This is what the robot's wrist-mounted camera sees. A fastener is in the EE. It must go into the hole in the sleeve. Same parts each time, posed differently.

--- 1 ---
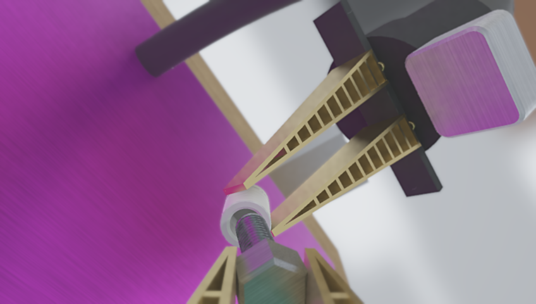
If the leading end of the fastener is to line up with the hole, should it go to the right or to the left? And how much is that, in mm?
1.8 mm left

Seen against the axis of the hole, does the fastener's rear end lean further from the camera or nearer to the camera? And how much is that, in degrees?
5° further

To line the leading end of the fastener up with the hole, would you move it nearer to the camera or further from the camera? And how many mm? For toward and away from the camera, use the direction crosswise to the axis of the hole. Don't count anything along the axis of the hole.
3.3 mm further

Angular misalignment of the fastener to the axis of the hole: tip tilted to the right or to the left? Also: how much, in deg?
10° left

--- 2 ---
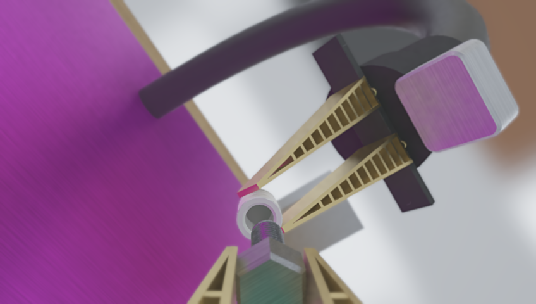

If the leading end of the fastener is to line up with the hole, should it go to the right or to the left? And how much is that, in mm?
1.7 mm left

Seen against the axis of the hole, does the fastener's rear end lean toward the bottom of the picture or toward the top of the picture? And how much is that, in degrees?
7° down

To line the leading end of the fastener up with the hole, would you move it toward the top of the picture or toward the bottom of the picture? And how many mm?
0.6 mm down

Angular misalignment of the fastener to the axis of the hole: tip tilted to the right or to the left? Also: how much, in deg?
1° right
